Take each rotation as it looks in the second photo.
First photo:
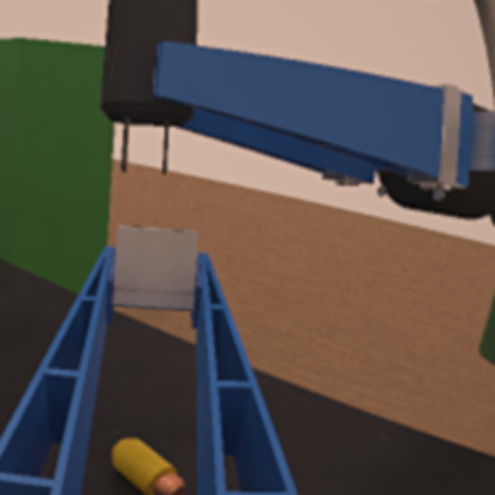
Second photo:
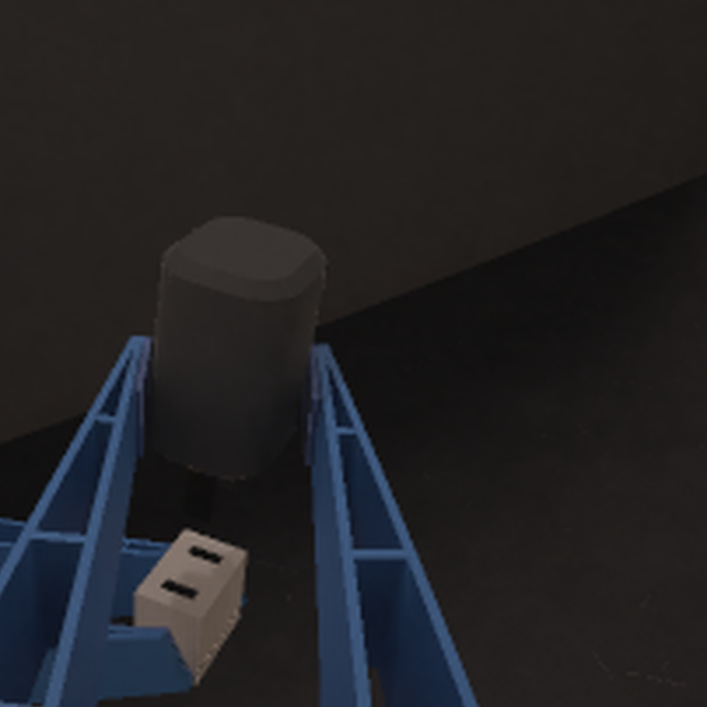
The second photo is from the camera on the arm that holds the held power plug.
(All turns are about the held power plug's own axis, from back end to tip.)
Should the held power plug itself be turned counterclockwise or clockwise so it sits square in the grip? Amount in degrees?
counterclockwise, 24°

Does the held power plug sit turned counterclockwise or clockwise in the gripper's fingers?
clockwise
